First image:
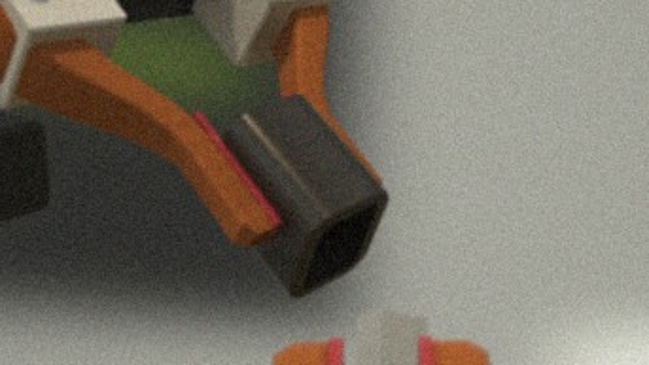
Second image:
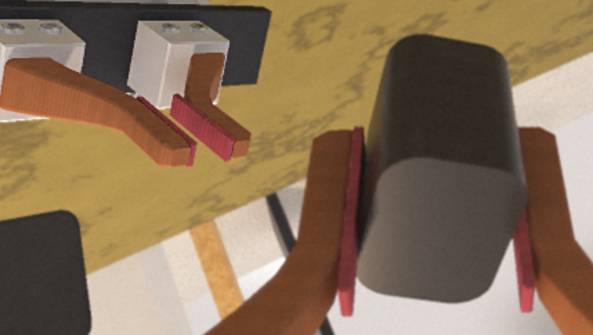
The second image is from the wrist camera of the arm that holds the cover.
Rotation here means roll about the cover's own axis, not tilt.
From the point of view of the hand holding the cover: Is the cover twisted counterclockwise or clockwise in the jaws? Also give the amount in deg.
14 deg clockwise

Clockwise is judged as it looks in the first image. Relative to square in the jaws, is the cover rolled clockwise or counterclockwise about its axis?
Counterclockwise

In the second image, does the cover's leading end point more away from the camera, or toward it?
Away

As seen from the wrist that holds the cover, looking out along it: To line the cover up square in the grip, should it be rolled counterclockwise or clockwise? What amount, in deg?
14 deg counterclockwise

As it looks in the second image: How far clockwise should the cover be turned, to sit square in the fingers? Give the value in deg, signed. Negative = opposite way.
-14
